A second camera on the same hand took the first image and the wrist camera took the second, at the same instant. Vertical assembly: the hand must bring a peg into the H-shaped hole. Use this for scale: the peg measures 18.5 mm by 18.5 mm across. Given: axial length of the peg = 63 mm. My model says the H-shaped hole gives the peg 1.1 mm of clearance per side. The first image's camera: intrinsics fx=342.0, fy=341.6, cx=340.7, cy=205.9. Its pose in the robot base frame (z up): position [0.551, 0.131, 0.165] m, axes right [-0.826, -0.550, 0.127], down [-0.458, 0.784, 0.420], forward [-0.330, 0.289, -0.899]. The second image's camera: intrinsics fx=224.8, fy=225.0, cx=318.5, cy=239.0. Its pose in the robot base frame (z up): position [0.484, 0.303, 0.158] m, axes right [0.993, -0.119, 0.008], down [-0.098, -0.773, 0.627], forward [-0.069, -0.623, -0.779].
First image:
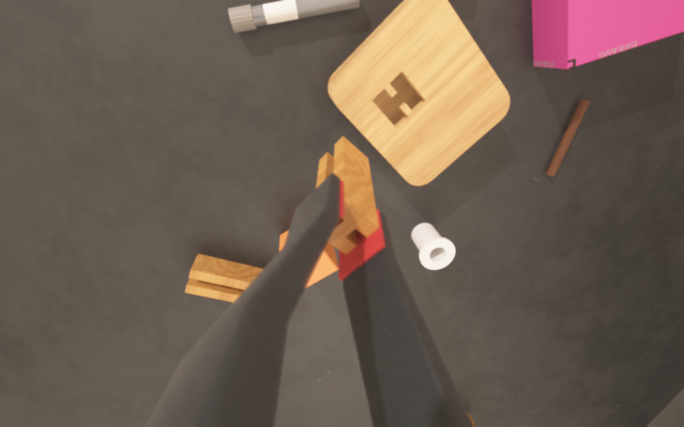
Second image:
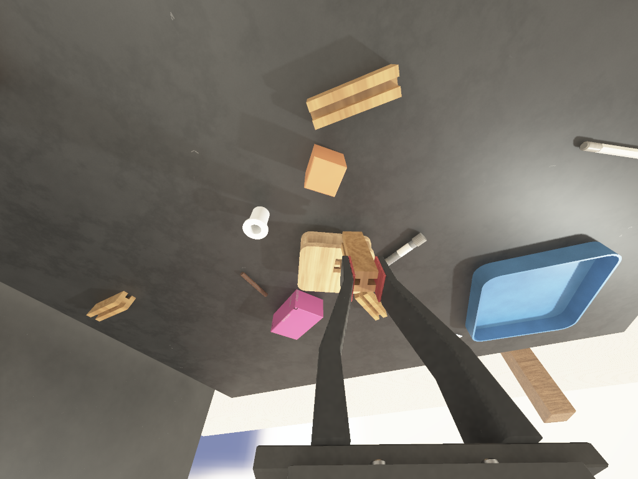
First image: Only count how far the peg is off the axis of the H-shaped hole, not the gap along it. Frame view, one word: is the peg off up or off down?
down
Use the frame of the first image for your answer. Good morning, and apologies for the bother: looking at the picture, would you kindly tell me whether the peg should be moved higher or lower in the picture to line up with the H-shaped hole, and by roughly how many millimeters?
Higher, by 29.0 mm
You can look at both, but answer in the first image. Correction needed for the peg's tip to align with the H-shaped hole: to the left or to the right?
right
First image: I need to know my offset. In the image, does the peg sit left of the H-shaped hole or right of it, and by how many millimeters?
Left of it, 30.3 mm
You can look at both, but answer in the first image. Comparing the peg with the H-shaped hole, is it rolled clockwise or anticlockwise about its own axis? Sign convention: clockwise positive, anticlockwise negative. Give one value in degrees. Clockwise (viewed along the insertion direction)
-4.2
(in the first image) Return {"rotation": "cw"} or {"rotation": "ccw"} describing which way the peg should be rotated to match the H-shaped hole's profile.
{"rotation": "cw"}
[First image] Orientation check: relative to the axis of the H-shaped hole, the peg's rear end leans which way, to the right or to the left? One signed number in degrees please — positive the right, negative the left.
-7.2
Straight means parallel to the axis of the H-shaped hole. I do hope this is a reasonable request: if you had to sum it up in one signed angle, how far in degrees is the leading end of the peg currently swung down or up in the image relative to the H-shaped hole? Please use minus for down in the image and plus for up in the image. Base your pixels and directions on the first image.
+7.5°
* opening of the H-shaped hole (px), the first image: (399, 100)
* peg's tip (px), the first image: (343, 159)
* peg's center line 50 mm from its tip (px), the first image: (344, 209)
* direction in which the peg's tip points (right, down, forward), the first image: [0.00, -0.54, 0.84]
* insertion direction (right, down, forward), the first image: [-0.13, -0.42, 0.90]
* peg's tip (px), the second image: (351, 240)
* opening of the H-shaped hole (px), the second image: (343, 266)
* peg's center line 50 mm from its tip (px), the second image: (360, 270)
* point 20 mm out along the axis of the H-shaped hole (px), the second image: (345, 280)
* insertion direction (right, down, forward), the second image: [-0.01, -0.63, 0.78]
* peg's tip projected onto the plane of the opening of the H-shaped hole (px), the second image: (350, 236)
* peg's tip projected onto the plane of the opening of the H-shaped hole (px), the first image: (342, 156)
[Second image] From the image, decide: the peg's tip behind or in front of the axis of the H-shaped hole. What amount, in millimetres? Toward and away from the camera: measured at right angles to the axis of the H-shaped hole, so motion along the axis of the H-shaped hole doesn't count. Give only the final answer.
in front, 40.1 mm
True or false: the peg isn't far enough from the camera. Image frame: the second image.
True
